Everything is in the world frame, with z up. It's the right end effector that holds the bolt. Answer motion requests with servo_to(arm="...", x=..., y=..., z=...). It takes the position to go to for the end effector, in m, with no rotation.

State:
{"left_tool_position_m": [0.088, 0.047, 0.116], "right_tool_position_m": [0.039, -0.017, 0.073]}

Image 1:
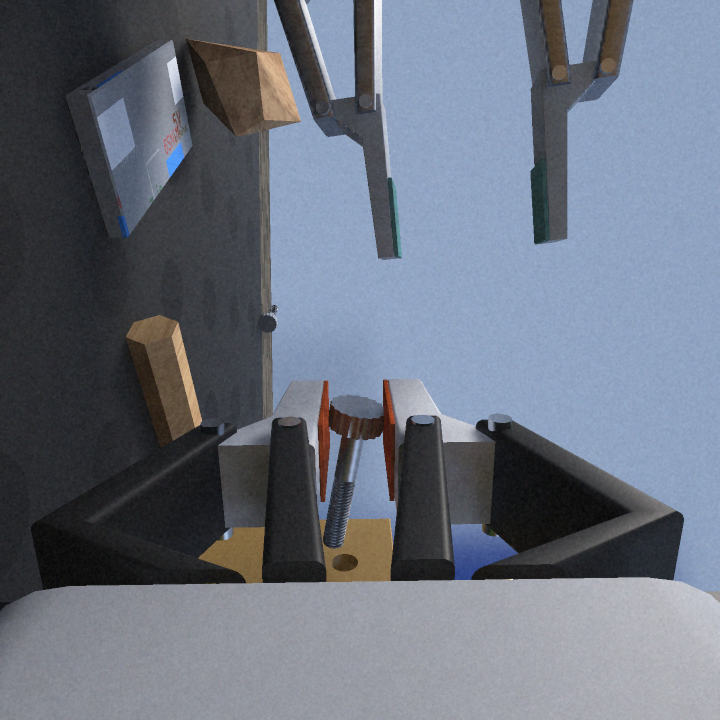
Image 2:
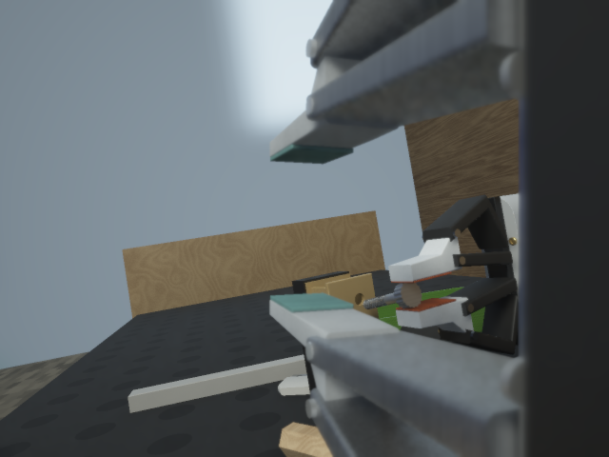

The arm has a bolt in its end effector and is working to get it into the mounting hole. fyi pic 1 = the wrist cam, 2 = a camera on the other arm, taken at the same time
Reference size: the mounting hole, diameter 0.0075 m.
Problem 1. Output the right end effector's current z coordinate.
0.073 m
